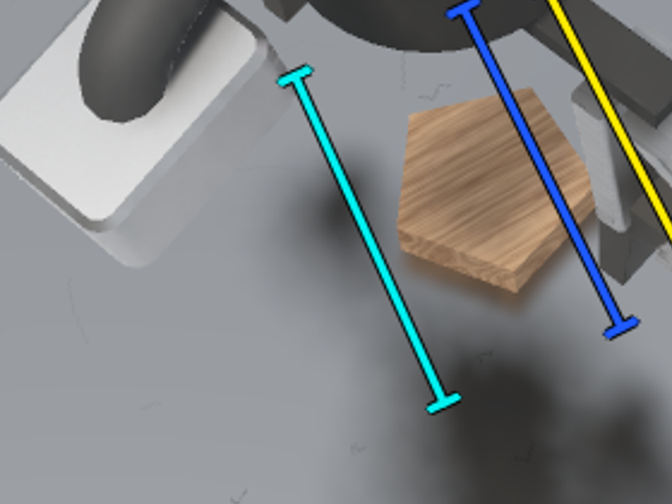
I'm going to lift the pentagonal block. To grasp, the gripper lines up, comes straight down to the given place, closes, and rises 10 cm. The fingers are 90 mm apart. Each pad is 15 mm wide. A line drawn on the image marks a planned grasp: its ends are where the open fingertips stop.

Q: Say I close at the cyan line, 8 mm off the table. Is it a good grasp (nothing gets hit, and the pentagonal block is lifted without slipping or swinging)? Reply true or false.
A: false
